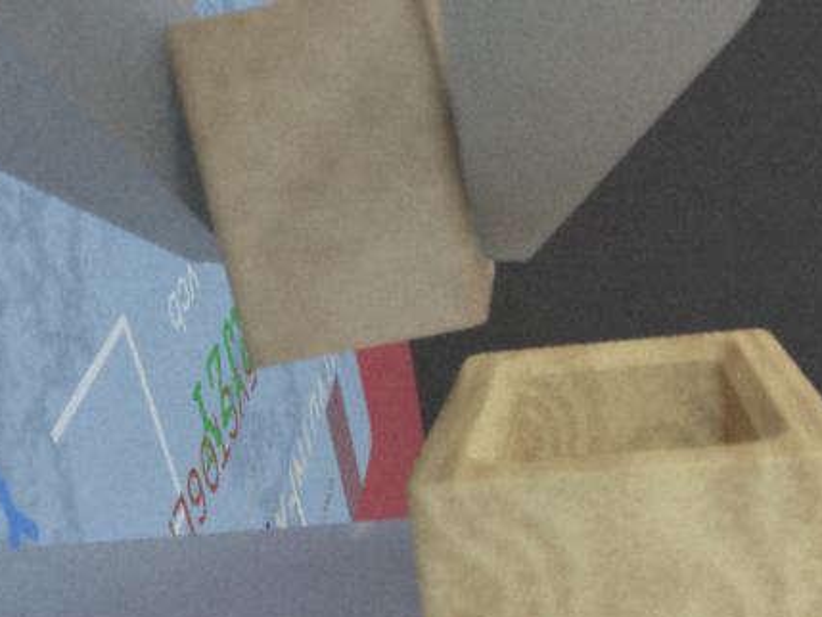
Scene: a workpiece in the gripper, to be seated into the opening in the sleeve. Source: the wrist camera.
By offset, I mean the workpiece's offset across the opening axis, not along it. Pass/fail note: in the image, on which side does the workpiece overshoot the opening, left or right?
Left

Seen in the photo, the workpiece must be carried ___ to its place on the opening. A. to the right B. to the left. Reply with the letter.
A

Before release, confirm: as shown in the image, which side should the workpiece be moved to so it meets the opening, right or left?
Right

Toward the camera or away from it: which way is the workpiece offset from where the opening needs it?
Away

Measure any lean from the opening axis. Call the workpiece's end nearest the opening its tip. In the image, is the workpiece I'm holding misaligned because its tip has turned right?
Yes

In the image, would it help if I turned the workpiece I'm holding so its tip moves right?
No
